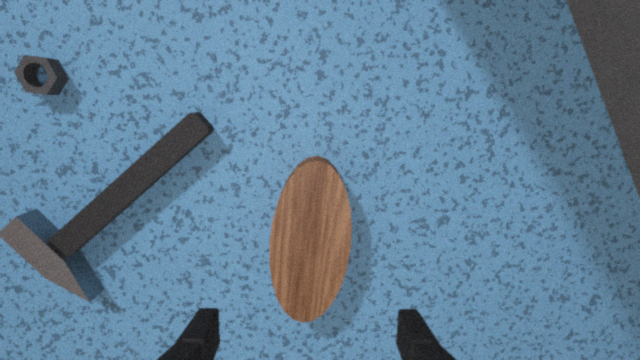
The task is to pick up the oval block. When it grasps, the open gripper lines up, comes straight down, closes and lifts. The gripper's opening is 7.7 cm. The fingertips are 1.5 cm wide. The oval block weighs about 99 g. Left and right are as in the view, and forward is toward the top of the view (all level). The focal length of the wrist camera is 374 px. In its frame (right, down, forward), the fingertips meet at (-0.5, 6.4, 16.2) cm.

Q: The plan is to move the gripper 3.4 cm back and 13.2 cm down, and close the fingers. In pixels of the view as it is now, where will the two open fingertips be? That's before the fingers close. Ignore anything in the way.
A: (262, 266) and (358, 267)

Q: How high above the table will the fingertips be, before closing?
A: 1.2 cm

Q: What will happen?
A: It's held firmly, and lifts cleanly.

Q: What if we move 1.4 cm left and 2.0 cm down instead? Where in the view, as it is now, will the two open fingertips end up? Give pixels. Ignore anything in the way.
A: (200, 302) and (358, 303)

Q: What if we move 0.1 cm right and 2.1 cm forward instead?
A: (218, 281) and (400, 282)

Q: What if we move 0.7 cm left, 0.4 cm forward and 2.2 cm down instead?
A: (216, 292) and (373, 293)

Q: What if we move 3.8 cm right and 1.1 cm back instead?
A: (307, 347) and (480, 348)

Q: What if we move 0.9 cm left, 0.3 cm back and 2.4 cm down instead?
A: (213, 303) and (368, 304)

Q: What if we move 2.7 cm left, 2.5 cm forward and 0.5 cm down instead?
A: (156, 267) and (335, 268)

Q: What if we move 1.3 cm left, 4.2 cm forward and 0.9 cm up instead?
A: (174, 241) and (372, 243)
